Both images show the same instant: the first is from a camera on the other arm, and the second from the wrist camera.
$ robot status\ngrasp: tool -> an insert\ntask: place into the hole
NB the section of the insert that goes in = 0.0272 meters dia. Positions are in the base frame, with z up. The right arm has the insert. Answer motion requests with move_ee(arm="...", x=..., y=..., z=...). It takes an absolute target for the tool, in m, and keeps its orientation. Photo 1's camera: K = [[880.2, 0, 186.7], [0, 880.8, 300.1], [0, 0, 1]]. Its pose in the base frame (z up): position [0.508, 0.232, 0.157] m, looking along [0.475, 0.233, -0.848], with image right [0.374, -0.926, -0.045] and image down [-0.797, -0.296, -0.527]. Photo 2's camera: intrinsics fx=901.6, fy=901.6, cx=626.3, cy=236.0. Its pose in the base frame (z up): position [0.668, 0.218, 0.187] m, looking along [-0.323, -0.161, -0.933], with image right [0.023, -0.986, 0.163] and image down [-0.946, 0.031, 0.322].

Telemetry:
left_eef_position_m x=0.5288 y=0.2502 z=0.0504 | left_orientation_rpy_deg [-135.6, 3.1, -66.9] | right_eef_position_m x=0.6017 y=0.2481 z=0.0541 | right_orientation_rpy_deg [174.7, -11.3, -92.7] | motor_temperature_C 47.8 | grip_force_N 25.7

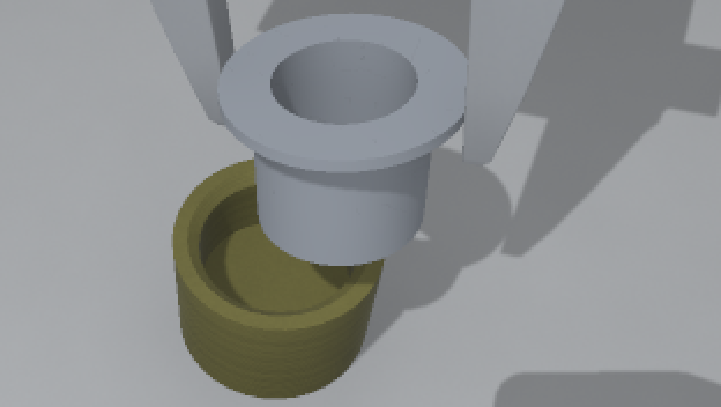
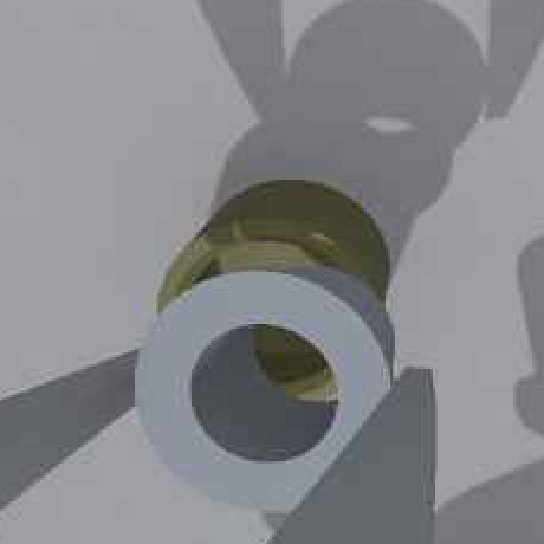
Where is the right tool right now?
x=0.6017 y=0.2481 z=0.0541
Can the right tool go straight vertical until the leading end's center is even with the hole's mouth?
move_ee(arm="right", x=0.6017, y=0.2481, z=0.0416)
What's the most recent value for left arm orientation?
[-135.6, 3.1, -66.9]
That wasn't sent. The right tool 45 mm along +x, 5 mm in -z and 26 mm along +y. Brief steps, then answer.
Now at x=0.6017 y=0.2481 z=0.0541
Move by x=0.0450 y=0.0260 z=-0.0050
x: 0.6017 + 0.0450 = 0.6467
y: 0.2481 + 0.0260 = 0.2741
z: 0.0541 - 0.0050 = 0.0491
Answer: move_ee(arm="right", x=0.6467, y=0.2741, z=0.0491)
